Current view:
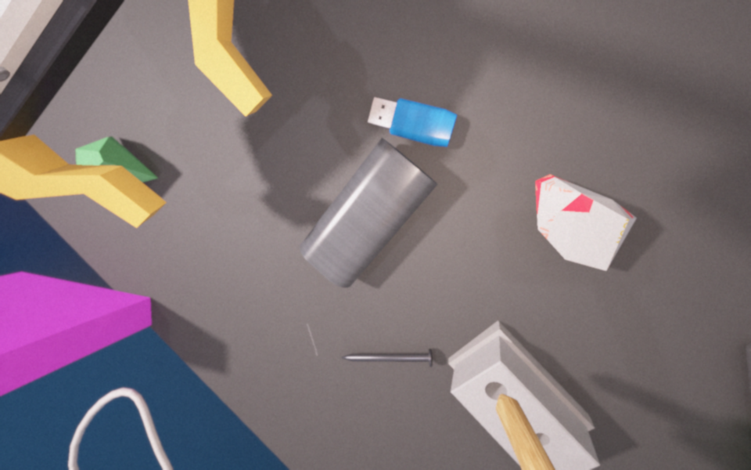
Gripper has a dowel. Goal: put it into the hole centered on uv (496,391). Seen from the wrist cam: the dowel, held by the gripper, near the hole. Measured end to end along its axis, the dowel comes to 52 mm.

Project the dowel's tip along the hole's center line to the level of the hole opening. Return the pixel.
[500, 362]

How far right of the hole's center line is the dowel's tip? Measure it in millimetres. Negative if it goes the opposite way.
+2.3

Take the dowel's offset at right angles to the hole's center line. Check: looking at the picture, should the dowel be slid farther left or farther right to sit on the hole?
Farther left

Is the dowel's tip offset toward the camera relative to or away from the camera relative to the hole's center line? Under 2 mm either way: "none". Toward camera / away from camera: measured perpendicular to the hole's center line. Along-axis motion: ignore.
Toward

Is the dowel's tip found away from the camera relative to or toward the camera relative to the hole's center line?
Toward

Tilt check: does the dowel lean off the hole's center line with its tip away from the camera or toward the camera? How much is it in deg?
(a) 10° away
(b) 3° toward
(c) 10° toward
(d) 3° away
b

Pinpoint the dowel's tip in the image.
[502, 396]

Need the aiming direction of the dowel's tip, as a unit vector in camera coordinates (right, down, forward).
[0.00, -0.27, 0.96]

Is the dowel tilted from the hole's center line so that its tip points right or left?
Left

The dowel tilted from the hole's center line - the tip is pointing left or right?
Left

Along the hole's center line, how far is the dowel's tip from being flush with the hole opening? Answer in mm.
21.2 mm

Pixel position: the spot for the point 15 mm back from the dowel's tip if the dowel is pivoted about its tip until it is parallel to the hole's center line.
[503, 428]

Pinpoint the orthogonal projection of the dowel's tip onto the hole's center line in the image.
[497, 428]

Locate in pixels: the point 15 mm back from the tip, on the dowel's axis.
[519, 430]

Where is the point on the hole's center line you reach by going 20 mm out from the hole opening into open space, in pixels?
[496, 426]
